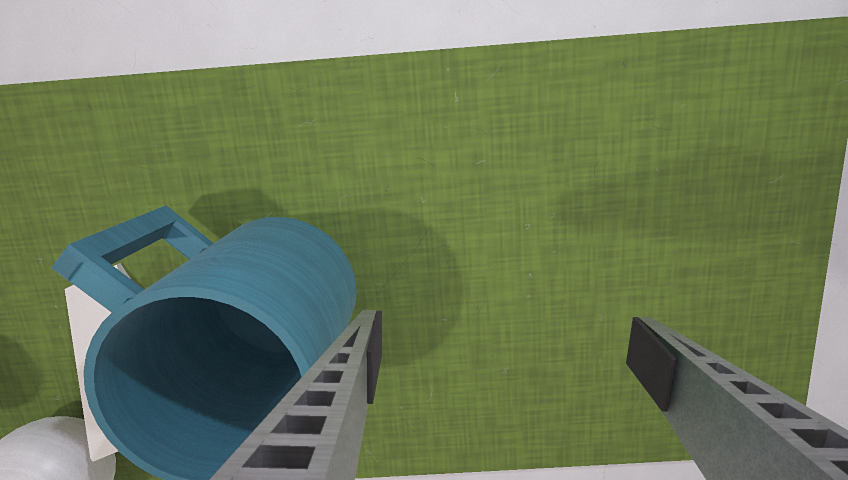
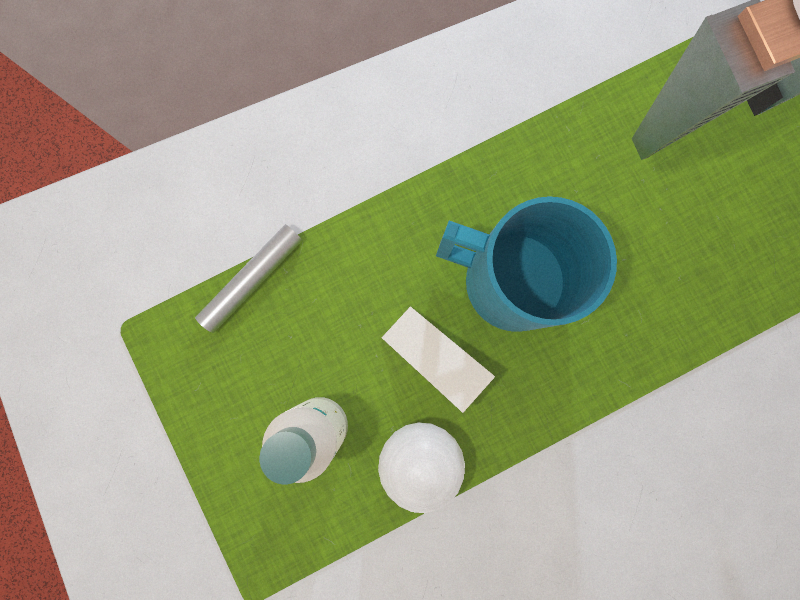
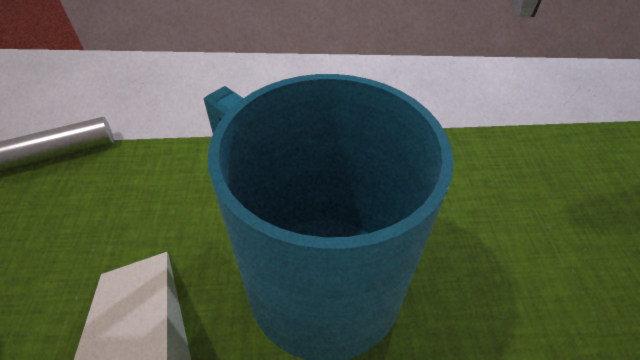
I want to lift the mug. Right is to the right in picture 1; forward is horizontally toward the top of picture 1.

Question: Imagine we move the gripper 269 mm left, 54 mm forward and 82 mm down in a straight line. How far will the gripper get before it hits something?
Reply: All the way
